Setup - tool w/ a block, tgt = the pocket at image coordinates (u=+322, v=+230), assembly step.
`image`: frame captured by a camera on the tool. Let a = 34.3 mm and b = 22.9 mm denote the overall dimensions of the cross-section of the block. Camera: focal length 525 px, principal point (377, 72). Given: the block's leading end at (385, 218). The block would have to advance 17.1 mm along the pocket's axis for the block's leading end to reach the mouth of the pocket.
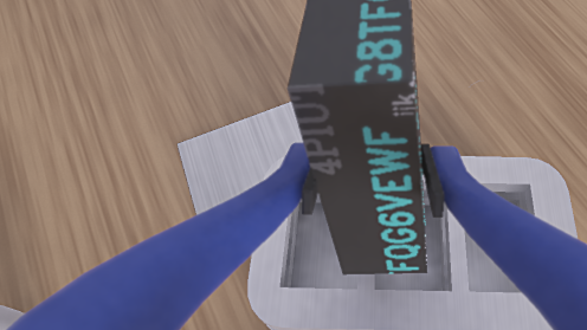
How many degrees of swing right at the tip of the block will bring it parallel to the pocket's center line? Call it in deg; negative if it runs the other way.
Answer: -5
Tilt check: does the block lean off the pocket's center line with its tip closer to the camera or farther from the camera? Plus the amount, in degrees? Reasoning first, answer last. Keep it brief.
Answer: If it were straight, the block would be seen about 18° from end-on
It's seen about 33° from end-on
Its rear end leans 33 - 18 = 15° farther from the camera, so its tip points closer to the camera
Answer: 15° closer
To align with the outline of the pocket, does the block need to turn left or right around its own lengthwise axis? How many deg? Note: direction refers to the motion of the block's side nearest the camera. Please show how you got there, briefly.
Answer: Across its tip, its midline runs from (347, 219) to (425, 217)
Matched to the pocket, that would run from (347, 219) to (425, 217)
So it's rolled about 0°
Answer: 0°
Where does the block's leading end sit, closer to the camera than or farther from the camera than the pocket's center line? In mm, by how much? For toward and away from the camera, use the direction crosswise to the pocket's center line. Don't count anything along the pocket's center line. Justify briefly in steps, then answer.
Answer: Tip at (385, 218), pocket at (322, 230)
Gap along the axis ≈ 17.1 mm
Pushed straight in, it lands at (384, 235)
Its miss has a component of 10.8 px closer to the camera
Scale that way ≈ 3.11 px/mm
Offset = 10.8 / 3.11 = 3.5 mm
Answer: 3.5 mm closer
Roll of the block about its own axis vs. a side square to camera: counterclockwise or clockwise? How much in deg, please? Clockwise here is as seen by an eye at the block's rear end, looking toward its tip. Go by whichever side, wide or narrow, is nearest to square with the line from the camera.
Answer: 9° clockwise
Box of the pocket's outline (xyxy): [279, 178, 361, 289]
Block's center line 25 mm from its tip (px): (377, 166)
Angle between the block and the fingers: 59°
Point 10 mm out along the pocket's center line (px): (320, 220)
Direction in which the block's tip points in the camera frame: [0.10, 0.74, 0.67]
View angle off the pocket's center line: 18°
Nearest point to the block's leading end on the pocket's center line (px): (318, 213)
